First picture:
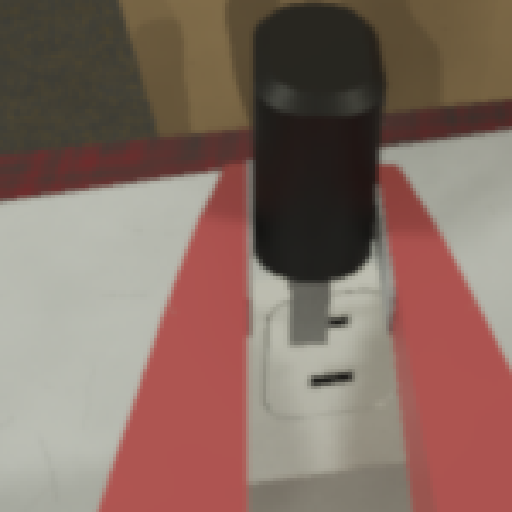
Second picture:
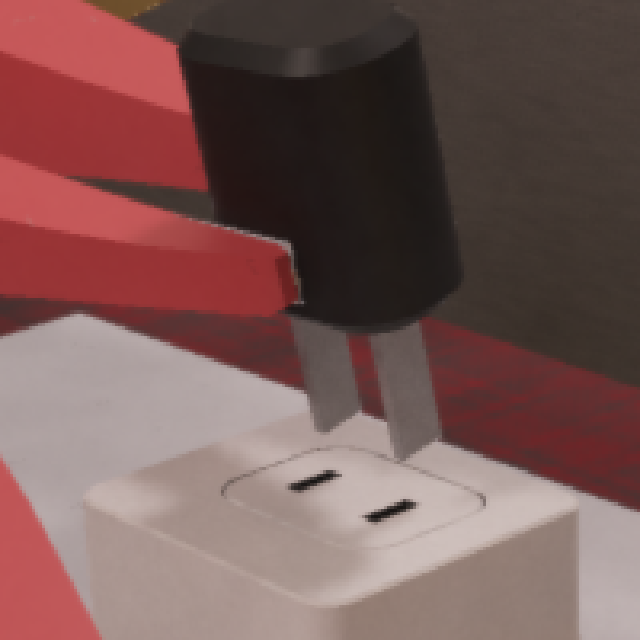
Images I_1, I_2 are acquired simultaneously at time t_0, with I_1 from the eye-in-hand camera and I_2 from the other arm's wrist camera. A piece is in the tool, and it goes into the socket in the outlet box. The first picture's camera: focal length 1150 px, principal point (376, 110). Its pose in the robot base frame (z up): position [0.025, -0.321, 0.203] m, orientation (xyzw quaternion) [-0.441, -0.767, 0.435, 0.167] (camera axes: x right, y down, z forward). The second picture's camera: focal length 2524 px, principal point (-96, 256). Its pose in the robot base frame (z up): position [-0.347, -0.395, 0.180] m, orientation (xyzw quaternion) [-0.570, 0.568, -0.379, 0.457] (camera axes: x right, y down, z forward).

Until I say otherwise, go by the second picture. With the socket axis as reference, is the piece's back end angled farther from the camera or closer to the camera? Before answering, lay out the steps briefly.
If it were straight, the piece would be seen about 68° from end-on
It's seen about 61° from end-on
Its back end leans 68 - 61 = 7° closer to the camera, so its lower end points farther from the camera
Answer: Closer

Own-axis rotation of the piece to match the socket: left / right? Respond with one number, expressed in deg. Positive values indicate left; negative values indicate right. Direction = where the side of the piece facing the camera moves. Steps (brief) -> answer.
Across its lower end, its midline runs from (359, 448) to (396, 423)
Matched to the socket, that would run from (358, 448) to (397, 423)
So it's rolled about 2° right
Answer: 2

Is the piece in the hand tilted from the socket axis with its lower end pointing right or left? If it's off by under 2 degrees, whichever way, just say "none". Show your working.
Lower end at (378, 435)
50 mm back along its center line: (294, 36)
If it were straight, that would be at (363, 11)
The difference has a component of 69.6 px left
At about 9.33 px/mm, that's 69.6 / 9.33 = 7.5 mm
Its back end leans asin(7.5 / 50) = 9° that way, so its lower end points right
Answer: Right
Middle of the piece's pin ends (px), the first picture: (306, 315)
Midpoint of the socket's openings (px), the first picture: (330, 350)
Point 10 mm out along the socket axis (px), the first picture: (320, 307)
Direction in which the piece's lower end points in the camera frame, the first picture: [-0.07, 0.82, 0.57]
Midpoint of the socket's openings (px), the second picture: (351, 495)
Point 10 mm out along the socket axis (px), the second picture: (348, 415)
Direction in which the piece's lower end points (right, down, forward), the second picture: [0.25, 0.89, 0.38]
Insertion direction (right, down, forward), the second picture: [0.09, 0.95, 0.30]
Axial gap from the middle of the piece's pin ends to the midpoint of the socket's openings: 7.1 mm
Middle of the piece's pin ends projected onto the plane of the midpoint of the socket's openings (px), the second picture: (380, 492)
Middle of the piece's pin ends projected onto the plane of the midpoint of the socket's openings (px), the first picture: (312, 345)

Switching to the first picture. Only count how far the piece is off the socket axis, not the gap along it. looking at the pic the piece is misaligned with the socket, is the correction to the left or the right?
to the right

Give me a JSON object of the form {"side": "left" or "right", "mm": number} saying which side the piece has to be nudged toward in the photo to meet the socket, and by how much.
{"side": "right", "mm": 2.6}
